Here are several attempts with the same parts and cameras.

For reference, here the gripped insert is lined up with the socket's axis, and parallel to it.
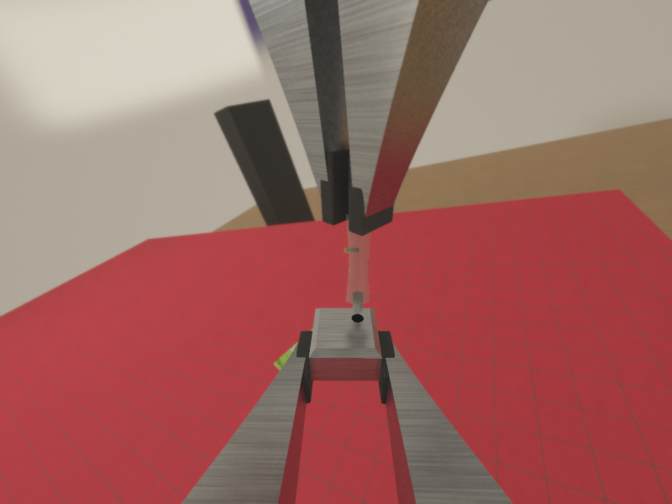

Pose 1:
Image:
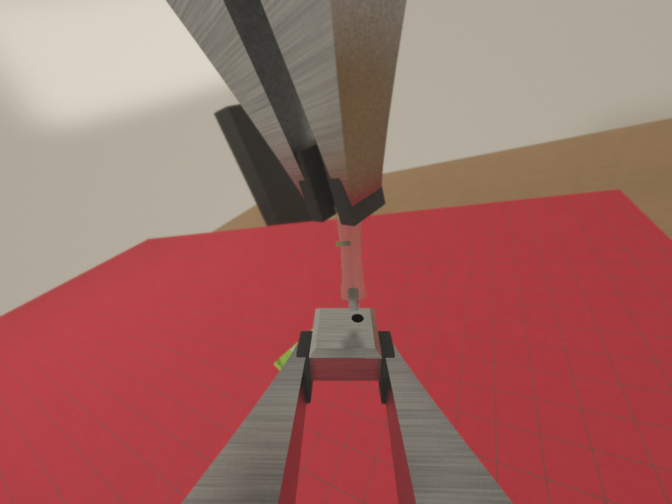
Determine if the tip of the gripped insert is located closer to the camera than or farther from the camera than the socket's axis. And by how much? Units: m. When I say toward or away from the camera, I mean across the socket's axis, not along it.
Closer, 0.002 m
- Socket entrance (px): [357, 318]

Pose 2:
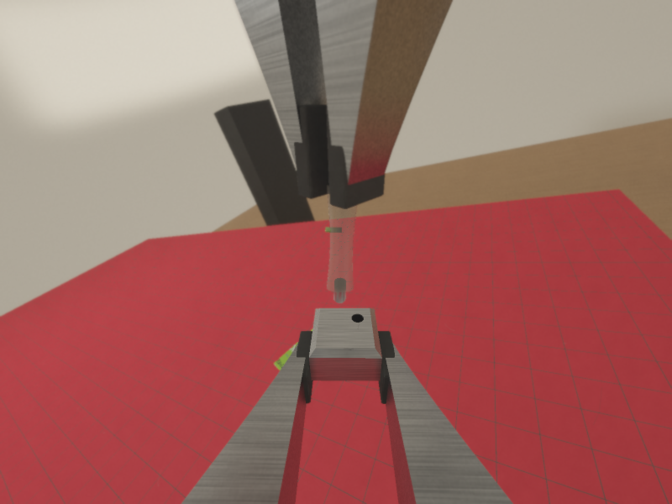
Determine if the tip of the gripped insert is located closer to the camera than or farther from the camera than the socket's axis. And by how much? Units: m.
Closer, 0.008 m
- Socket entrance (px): [357, 318]

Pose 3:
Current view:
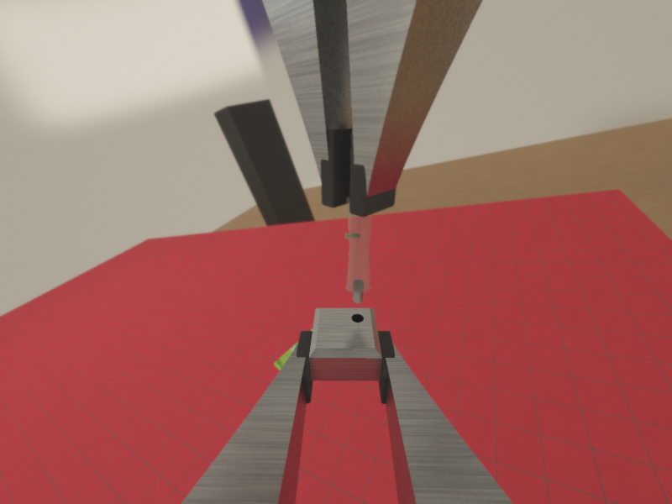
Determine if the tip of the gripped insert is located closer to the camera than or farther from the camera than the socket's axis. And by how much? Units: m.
0.000 m
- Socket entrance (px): [357, 318]

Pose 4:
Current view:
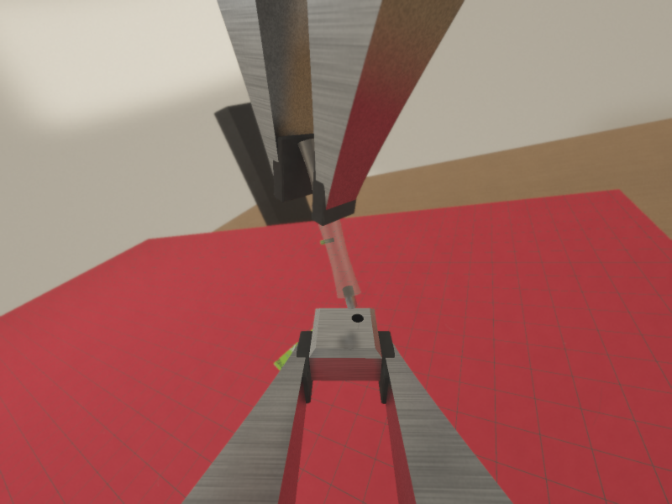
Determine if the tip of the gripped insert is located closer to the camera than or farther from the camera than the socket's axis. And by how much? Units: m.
Closer, 0.002 m
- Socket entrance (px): [357, 318]

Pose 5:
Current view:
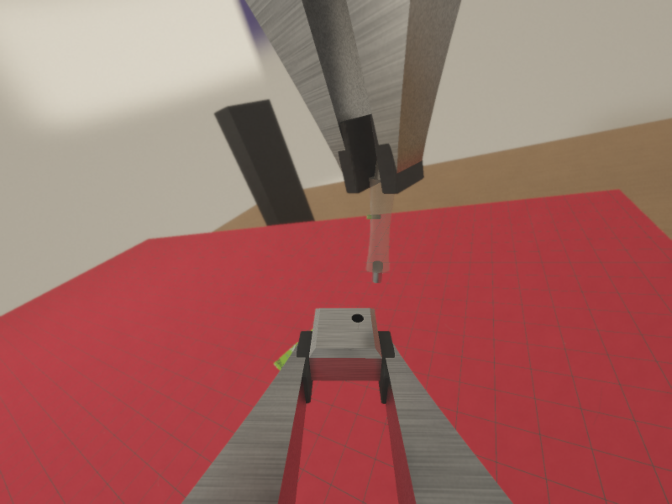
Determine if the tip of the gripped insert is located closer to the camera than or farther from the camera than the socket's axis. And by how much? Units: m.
Farther, 0.009 m
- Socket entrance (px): [357, 318]

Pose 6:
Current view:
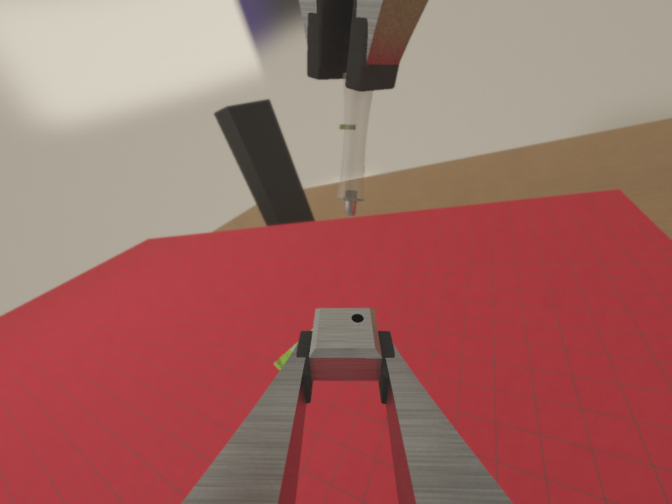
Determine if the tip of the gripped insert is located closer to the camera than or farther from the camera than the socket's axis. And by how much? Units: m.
Farther, 0.007 m
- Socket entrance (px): [357, 318]

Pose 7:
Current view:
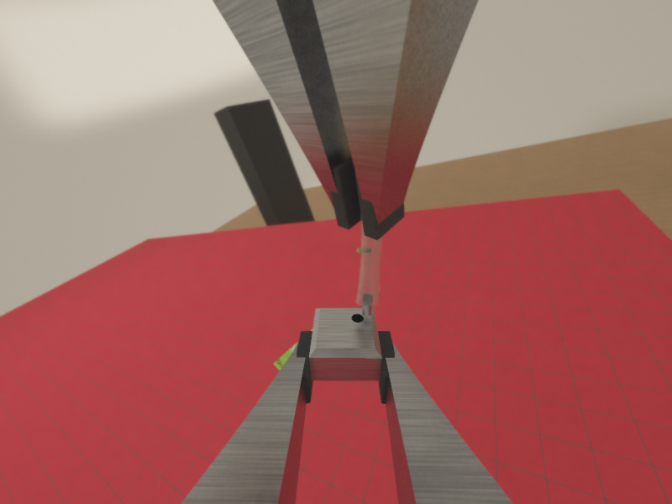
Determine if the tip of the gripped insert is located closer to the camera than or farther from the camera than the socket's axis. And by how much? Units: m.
Farther, 0.001 m
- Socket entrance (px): [357, 318]
